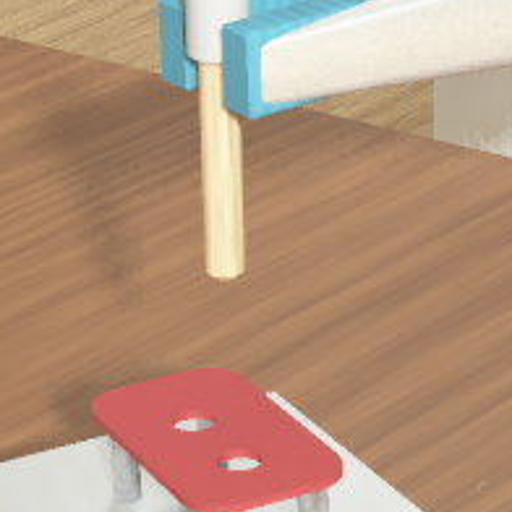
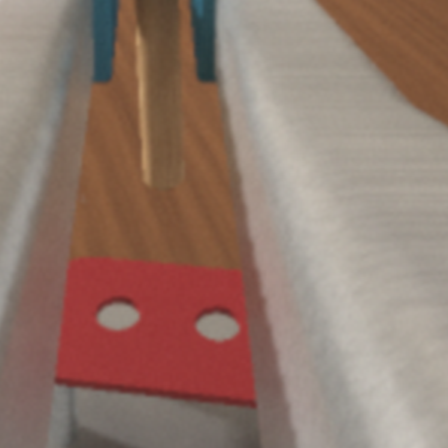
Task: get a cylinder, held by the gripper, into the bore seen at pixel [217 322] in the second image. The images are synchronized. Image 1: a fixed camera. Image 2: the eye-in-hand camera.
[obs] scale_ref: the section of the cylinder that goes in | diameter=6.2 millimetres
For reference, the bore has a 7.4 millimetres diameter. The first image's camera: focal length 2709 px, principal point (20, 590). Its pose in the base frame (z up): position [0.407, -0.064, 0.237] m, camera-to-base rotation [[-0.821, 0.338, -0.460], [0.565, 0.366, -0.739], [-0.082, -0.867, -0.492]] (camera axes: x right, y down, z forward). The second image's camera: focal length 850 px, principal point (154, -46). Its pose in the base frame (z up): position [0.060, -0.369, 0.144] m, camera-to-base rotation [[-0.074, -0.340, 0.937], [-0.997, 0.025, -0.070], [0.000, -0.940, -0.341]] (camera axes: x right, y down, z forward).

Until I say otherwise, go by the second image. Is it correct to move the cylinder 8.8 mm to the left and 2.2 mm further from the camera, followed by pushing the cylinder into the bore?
Not yet. That move goes the wrong way. Tilt the cylinder's top 2° to the right, pivoting on its bottom. Shift the cylinder 8.8 mm to the right and 2.2 mm further from the camera. Then guide it straight in.
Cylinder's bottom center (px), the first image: (225, 274)
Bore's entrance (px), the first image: (193, 420)
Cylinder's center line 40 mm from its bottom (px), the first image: (217, 30)
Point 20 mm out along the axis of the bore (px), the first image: (187, 308)
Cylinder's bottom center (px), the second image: (164, 182)
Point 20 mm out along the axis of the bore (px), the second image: (221, 221)
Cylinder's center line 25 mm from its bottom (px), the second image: (158, 31)
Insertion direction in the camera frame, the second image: [0.00, 0.94, 0.34]
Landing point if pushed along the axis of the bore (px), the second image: (163, 330)
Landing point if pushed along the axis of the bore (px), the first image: (232, 436)
